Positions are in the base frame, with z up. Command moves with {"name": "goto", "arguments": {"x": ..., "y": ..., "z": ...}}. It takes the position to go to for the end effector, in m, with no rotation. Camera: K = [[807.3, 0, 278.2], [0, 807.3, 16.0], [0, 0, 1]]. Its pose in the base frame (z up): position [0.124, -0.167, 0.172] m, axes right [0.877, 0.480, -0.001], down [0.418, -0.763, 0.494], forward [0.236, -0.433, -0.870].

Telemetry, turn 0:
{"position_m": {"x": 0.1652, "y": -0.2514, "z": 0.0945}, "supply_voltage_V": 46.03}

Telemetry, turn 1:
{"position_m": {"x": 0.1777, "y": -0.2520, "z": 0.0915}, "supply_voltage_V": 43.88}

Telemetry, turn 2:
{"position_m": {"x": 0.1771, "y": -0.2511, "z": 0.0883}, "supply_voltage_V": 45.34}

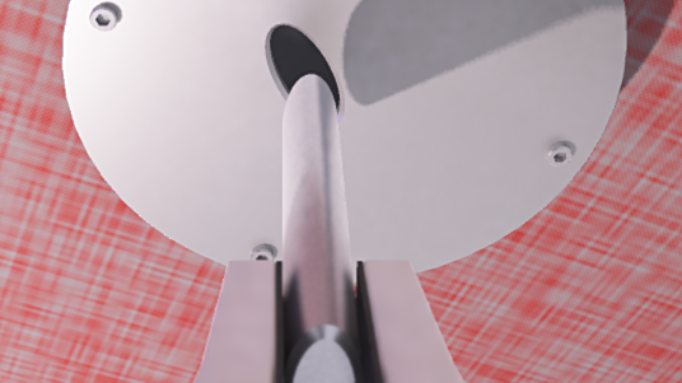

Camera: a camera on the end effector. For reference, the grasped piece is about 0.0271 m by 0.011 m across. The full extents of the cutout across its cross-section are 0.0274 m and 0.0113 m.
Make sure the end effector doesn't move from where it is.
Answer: {"name": "goto", "arguments": {"x": 0.1771, "y": -0.2511, "z": 0.0883}}
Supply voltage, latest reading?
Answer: 45.34 V
